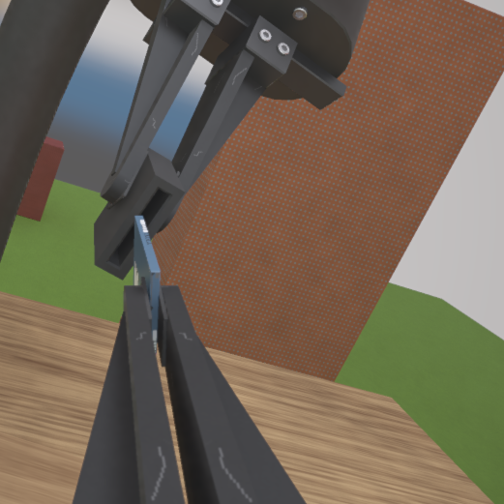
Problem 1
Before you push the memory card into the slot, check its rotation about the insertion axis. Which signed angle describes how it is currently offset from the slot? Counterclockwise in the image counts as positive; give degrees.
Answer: +31°
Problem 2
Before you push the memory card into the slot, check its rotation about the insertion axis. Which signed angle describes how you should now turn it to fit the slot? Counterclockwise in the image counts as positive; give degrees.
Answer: -31°
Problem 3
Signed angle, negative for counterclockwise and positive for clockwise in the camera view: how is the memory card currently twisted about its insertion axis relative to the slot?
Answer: -31°
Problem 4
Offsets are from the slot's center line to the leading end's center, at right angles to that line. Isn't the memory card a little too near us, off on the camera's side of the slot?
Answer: No
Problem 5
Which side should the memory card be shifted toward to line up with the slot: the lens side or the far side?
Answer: the lens side
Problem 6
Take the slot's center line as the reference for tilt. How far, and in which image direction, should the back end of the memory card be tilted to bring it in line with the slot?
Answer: 2° to the left
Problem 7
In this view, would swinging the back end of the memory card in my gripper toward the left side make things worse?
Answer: No
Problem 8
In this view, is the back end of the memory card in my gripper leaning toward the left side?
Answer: No
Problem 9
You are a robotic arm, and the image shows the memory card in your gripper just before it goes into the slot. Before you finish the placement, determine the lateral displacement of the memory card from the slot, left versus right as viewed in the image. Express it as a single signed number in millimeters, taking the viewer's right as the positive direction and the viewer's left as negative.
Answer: -2 mm
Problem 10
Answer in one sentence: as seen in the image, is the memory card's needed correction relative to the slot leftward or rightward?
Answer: Its needed correction is rightward.
